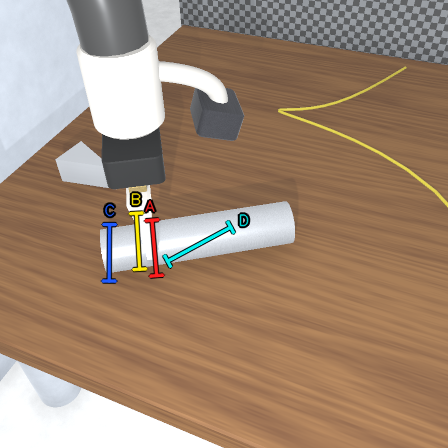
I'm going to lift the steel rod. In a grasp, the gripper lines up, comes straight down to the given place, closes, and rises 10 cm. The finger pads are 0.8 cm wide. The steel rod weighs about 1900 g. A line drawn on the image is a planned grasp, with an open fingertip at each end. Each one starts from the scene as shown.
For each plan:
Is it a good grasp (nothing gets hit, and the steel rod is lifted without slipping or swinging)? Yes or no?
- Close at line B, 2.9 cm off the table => No
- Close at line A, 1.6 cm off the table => No
